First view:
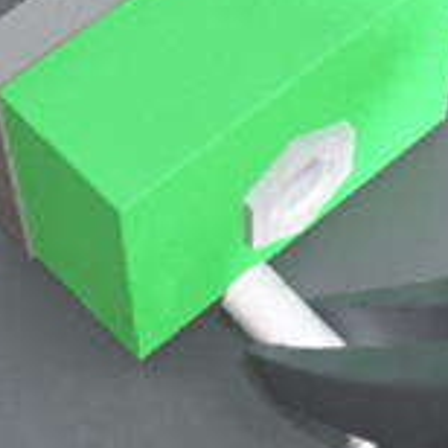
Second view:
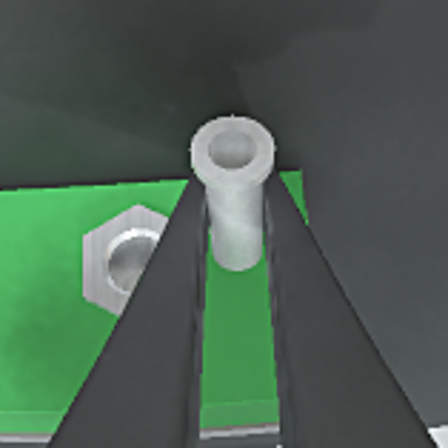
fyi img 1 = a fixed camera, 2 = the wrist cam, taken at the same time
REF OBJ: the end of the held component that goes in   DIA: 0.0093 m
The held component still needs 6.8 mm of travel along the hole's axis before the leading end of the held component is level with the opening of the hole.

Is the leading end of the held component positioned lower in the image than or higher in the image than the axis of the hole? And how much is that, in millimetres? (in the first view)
lower, 17.1 mm

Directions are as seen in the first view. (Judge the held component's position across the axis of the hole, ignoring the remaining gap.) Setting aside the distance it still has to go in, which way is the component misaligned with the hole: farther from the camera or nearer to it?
Nearer

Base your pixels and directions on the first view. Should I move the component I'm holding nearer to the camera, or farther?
I should move it farther.
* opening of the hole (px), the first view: (303,190)
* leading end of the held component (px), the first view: (244,285)
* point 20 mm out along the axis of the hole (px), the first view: (391,271)
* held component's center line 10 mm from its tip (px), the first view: (288,330)
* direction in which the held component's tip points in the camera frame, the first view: [-0.68, -0.69, 0.25]
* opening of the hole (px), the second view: (138,262)
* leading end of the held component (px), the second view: (237,248)
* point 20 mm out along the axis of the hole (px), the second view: (124,220)
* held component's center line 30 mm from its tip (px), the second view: (232,153)
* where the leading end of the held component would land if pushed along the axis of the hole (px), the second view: (237,261)
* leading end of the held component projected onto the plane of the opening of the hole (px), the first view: (214,256)

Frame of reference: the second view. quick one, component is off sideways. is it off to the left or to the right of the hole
to the right

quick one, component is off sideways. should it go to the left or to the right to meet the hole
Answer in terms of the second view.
to the left
